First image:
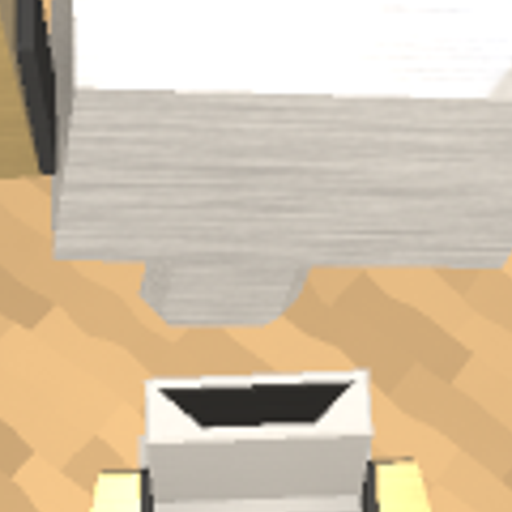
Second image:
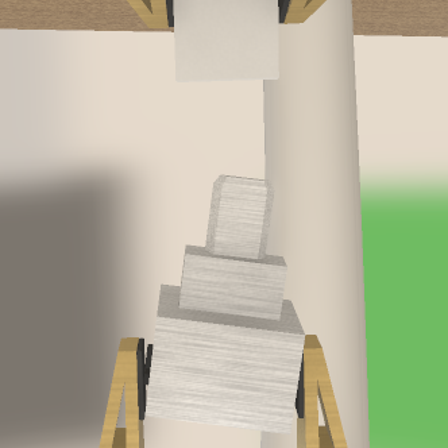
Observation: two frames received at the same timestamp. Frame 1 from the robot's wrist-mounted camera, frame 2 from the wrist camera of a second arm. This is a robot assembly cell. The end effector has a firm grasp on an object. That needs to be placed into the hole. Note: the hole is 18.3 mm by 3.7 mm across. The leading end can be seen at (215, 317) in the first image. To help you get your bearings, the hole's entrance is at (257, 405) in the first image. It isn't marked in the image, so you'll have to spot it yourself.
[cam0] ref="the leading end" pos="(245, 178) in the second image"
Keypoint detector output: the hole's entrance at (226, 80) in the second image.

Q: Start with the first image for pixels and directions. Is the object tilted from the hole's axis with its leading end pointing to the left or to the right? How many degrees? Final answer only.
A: Left, 8°

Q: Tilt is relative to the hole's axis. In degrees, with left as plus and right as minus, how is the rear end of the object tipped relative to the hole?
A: -8°

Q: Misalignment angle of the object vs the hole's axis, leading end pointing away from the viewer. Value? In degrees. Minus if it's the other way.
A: -1

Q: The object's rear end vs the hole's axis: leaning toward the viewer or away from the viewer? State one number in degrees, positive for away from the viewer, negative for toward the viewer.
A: 1

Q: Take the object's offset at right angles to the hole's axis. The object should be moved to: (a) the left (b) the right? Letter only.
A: b

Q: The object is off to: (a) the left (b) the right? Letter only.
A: a
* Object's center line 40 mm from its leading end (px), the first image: (293, 82)
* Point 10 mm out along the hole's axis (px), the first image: (258, 367)
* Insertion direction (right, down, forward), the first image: [0.06, 0.32, 0.94]
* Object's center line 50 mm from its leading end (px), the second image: (218, 382)
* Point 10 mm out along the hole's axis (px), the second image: (227, 124)
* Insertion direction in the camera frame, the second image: [-0.03, -0.99, -0.12]
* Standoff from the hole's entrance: 22.4 mm
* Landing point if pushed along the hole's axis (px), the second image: (243, 79)
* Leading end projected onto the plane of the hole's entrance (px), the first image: (218, 407)
